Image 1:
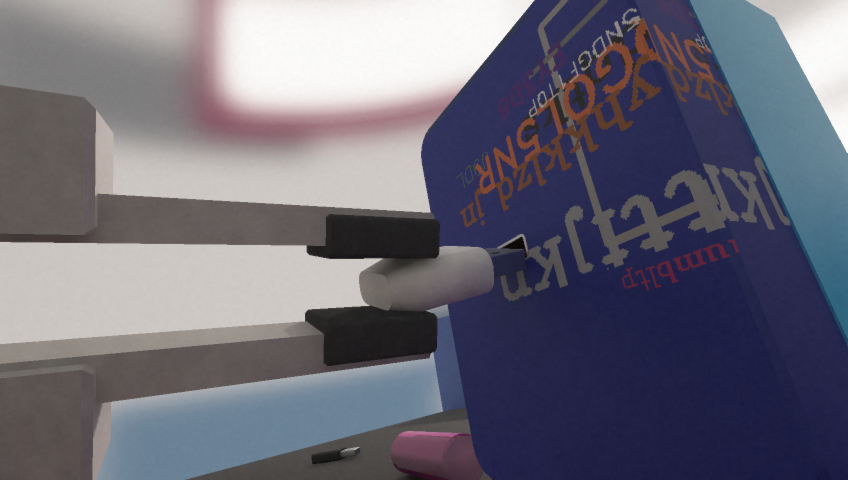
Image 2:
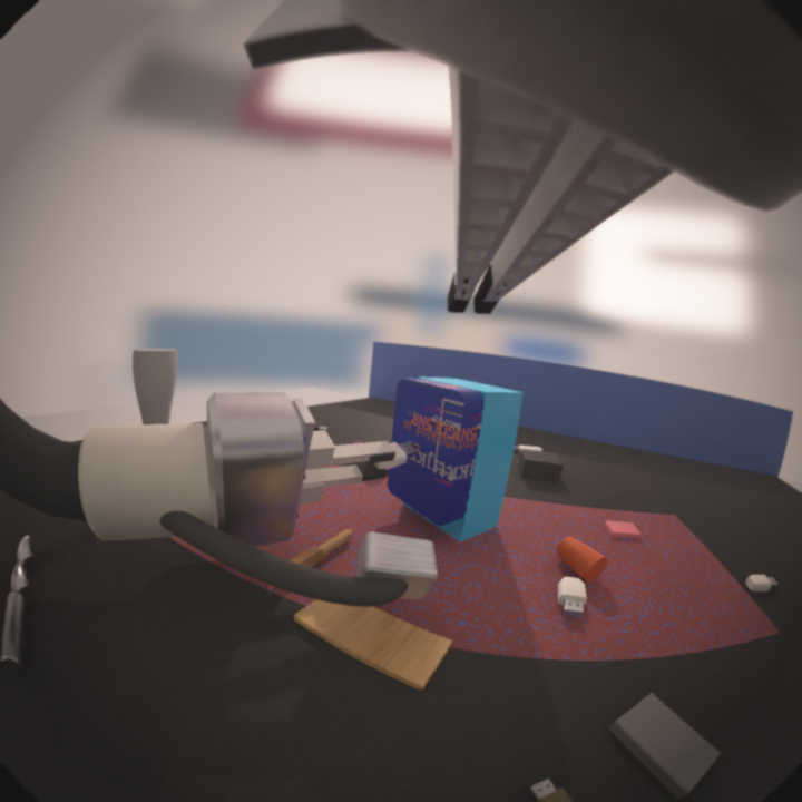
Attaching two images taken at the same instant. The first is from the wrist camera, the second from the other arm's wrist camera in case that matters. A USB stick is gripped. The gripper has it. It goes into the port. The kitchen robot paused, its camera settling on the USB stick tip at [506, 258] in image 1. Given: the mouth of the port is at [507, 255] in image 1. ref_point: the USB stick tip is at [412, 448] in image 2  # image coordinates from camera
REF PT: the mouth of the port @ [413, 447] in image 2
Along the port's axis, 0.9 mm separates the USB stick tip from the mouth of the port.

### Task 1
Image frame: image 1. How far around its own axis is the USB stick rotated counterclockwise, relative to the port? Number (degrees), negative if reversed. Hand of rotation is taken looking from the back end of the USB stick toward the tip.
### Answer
-22
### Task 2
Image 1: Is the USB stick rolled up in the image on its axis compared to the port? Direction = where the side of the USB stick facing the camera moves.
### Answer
No
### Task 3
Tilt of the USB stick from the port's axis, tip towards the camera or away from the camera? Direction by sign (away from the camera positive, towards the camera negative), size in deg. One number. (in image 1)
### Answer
4
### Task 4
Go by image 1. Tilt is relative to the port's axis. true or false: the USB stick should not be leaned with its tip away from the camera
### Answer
true
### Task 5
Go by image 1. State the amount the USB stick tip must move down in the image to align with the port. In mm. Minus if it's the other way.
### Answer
-0.6
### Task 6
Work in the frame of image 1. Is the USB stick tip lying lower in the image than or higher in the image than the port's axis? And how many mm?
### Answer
0.6 mm lower
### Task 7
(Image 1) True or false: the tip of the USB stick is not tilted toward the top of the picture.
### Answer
False
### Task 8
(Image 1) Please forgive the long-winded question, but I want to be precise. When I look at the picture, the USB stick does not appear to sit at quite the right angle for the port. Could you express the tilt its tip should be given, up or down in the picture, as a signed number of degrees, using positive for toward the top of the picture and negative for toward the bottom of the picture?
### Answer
-10°
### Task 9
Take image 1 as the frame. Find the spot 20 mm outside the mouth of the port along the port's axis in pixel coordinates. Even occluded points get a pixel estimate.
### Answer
[433, 255]
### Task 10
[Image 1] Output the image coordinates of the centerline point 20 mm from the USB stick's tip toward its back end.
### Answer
[436, 275]
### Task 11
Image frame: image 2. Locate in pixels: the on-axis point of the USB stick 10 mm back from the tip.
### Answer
[402, 451]
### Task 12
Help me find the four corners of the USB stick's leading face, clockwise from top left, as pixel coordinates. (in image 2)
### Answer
[408, 441], [417, 450], [416, 455], [407, 445]
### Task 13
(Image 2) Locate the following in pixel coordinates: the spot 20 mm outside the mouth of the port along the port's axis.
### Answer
[392, 449]
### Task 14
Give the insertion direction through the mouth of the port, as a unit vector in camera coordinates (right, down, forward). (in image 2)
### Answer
[0.81, -0.01, 0.59]
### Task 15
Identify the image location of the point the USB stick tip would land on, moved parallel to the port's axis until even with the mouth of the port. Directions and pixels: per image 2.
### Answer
[413, 448]
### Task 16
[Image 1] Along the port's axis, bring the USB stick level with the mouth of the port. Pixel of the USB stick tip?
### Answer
[509, 257]
